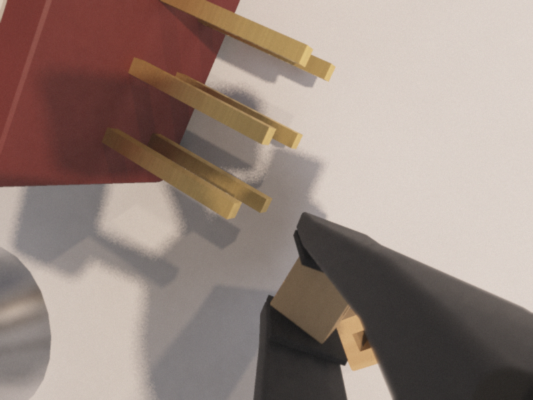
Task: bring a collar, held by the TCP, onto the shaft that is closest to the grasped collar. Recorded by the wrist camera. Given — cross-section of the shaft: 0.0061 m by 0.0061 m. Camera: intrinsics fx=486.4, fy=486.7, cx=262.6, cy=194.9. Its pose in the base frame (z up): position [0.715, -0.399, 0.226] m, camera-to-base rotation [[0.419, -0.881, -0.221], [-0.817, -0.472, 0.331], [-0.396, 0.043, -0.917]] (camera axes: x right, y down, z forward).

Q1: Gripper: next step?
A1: Swing the collar's rear end 4° up in the image, pivoting on its leading end. Move the collar 6.7 mm up in the image and 3.4 mm away from the camera. Then guide it straight on.
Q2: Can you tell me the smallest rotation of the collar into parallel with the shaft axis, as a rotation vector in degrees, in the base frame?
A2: [0, 0, 4]
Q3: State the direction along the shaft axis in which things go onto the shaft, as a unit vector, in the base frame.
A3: [0.00, 1.00, 0.00]
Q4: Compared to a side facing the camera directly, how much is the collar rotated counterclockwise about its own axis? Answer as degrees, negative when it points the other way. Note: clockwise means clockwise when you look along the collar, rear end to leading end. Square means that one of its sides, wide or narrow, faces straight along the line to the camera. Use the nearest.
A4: +20
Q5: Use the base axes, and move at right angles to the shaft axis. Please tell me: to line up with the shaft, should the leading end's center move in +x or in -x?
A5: +x
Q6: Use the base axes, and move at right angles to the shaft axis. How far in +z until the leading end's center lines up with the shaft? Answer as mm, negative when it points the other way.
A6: -5.3
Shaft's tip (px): (234, 210)
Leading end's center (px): (295, 272)
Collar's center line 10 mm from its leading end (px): (321, 291)
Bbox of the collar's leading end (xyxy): [268, 243, 320, 305]
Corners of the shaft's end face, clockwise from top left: (234, 203), (242, 202), (234, 217), (226, 219)
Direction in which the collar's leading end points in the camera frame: [-0.79, -0.54, 0.31]
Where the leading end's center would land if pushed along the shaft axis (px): (220, 225)
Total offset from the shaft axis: 7.5 mm
